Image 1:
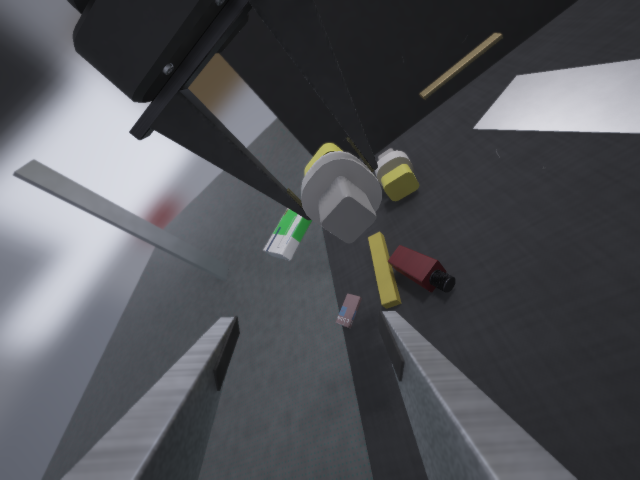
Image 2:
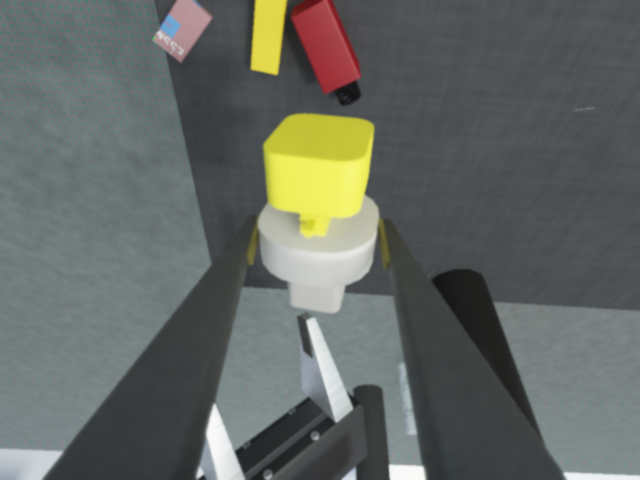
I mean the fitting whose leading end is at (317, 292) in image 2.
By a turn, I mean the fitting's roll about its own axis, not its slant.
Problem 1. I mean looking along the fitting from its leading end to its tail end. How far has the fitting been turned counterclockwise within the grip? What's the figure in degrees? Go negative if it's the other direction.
+11

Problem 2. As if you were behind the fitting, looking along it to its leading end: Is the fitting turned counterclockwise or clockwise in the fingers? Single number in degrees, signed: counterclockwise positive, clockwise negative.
-11

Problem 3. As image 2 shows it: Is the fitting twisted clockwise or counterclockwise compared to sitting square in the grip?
Clockwise

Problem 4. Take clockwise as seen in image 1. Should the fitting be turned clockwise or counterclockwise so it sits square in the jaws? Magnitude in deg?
Clockwise, 11°

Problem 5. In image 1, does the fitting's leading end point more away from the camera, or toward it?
Toward
